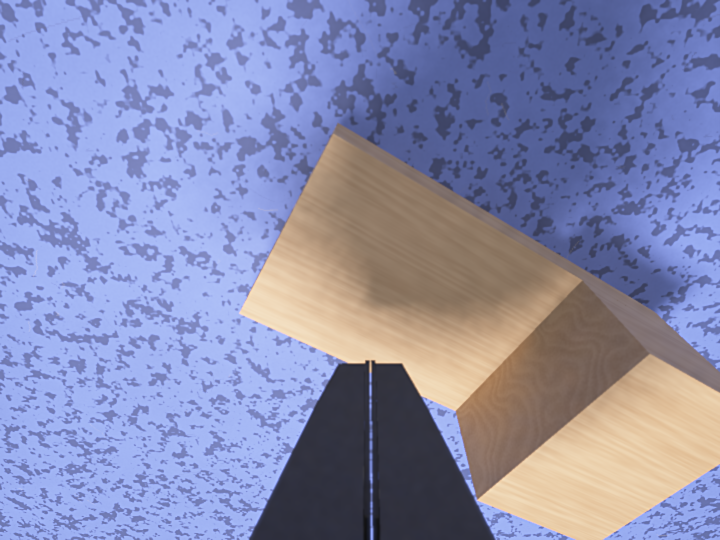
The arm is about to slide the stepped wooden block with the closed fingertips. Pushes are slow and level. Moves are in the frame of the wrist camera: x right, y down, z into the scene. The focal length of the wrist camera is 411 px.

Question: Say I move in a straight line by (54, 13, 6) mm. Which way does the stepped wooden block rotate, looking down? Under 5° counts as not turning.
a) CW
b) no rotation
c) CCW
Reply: b

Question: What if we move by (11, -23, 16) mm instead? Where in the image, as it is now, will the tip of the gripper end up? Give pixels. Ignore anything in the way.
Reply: (411, 278)

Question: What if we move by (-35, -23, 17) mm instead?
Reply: (239, 275)

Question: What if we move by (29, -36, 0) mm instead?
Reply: (501, 222)

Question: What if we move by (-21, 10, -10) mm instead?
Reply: (266, 444)
